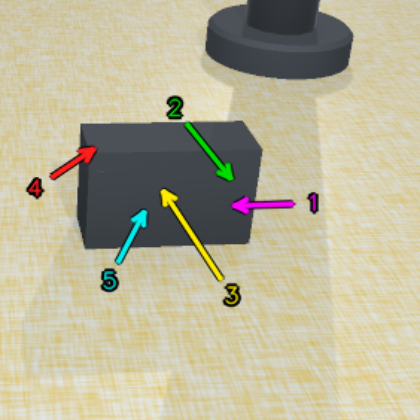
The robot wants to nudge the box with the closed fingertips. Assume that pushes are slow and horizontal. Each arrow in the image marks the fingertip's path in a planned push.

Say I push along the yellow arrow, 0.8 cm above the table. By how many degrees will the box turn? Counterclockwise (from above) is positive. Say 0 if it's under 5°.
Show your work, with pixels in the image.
The push goes from (220, 278) to (163, 191).
In the image, it goes mostly up.
The center of mass is at (165, 184). Projected to the push's height, it's at (162, 213).
The push's line passes right of the center of mass.
Pushing up, right of the center of mass, turns it counterclockwise.
Answer: 55
